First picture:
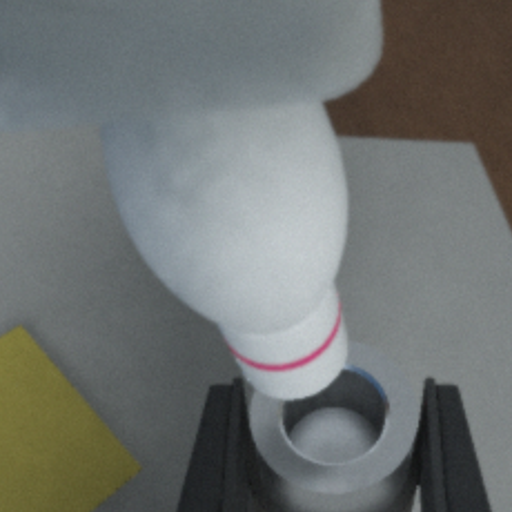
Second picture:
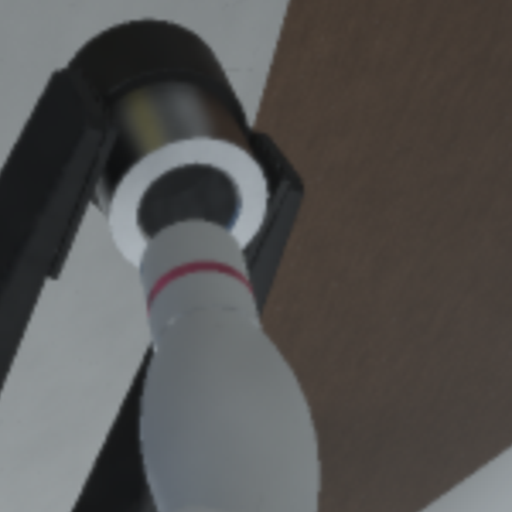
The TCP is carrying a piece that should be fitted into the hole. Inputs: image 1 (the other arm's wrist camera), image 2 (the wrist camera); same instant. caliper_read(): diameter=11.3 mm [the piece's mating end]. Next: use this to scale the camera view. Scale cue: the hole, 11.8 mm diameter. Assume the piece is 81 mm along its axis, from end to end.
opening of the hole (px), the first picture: (333, 412)
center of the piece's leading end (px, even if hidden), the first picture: (293, 349)
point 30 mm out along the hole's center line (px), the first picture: (333, 262)
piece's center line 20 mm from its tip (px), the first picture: (255, 246)
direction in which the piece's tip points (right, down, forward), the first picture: [0.12, 0.48, 0.87]
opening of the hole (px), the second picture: (189, 210)
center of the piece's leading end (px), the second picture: (191, 261)
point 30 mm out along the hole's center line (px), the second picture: (264, 380)
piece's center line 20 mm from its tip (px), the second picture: (216, 386)
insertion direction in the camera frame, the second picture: [-0.30, -0.74, 0.61]
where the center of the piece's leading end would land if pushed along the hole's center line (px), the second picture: (162, 193)
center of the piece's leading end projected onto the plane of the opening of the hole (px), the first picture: (297, 403)

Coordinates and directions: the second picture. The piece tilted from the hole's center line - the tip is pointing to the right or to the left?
right

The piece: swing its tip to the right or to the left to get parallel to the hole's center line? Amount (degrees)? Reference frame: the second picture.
left, 7 degrees

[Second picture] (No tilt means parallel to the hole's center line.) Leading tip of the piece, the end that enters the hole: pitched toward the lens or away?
Away

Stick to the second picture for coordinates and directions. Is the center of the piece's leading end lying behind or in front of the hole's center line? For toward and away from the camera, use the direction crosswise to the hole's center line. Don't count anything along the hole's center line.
in front

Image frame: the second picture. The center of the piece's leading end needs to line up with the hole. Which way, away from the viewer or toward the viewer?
away

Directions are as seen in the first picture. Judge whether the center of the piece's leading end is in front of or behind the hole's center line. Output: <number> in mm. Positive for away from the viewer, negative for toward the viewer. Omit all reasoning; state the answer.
1.3
